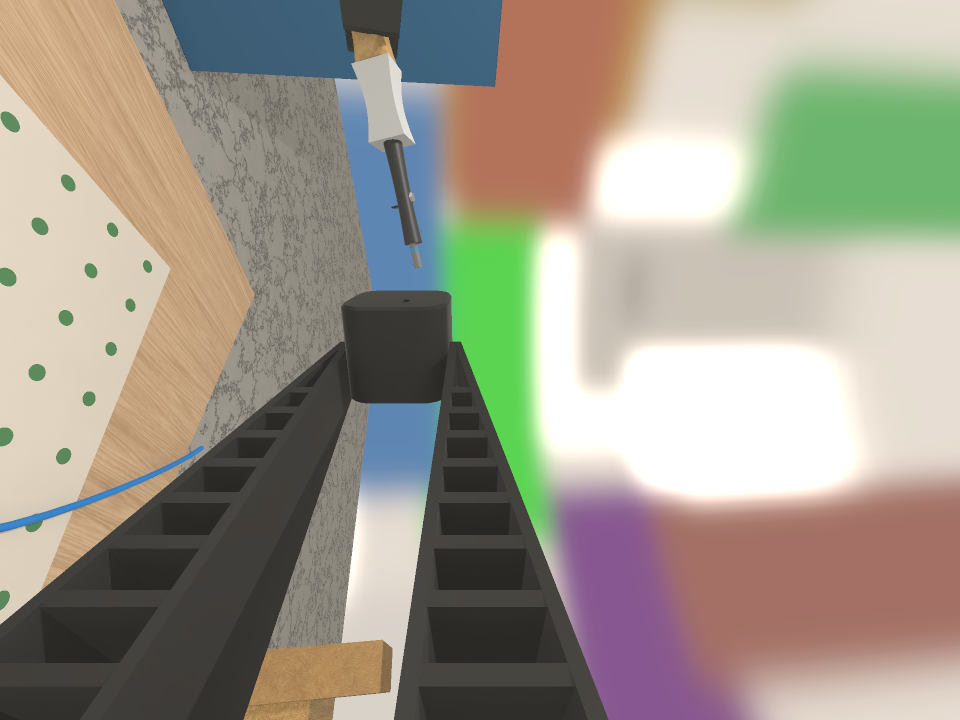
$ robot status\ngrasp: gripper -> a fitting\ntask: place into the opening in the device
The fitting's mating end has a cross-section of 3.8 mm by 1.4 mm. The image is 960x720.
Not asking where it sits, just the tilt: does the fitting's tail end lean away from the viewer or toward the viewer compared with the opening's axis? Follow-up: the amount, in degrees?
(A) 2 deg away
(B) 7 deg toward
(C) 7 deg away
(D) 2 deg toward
C

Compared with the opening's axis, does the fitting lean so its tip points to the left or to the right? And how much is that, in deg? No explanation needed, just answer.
Right, 9 deg

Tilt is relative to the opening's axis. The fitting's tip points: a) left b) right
b

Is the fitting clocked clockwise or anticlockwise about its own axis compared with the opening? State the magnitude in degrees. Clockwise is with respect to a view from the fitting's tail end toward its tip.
Unclear from this view: somewhere between 24 deg clockwise and 13 deg anticlockwise. A closer look or another angle would help.

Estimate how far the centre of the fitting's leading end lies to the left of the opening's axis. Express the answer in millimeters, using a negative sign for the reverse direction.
-4

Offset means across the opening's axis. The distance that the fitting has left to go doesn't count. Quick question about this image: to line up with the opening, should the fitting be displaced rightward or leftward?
It should be displaced leftward.

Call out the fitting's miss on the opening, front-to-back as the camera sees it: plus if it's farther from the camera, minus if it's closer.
+6 mm

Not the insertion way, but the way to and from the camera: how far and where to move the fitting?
6 mm closer to the camera

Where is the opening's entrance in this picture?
(406, 300)

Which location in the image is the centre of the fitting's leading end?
(418, 267)

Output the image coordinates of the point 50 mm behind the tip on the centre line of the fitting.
(378, 75)

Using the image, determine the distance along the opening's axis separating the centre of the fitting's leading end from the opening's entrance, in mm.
9 mm

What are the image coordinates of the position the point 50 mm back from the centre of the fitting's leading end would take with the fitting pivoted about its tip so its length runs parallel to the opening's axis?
(408, 64)

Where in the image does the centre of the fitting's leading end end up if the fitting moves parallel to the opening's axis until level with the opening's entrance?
(419, 297)
